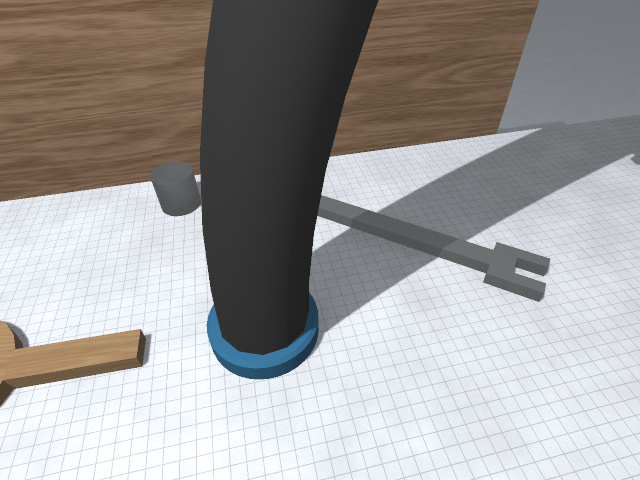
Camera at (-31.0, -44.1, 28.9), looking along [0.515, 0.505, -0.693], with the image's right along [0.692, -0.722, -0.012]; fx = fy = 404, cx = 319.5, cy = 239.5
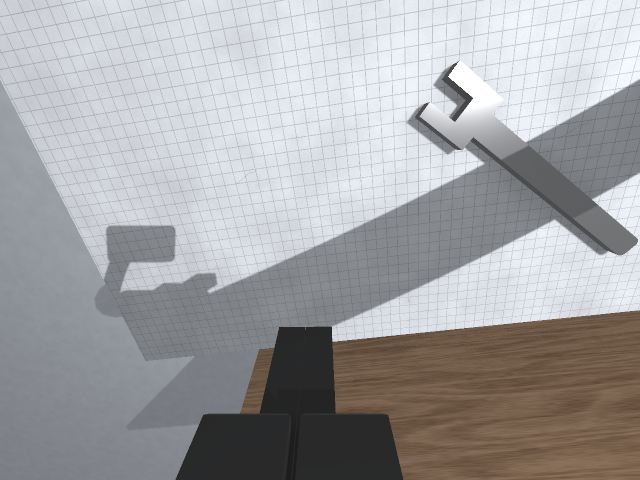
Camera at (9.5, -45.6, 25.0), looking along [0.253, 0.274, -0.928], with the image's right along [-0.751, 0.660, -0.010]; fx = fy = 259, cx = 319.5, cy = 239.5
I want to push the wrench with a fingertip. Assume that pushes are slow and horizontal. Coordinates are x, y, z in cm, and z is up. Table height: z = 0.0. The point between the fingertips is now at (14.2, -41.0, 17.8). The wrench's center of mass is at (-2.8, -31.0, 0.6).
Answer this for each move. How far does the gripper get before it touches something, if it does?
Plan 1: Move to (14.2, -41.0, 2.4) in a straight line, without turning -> All the way
